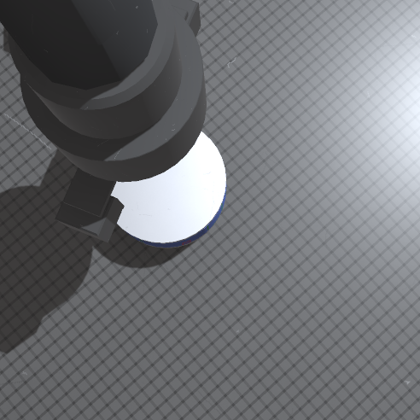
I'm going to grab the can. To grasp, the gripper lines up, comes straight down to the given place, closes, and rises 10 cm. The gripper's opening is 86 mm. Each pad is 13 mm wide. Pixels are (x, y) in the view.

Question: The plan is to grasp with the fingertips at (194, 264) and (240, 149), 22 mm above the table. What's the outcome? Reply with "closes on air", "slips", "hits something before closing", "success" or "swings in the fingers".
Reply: slips
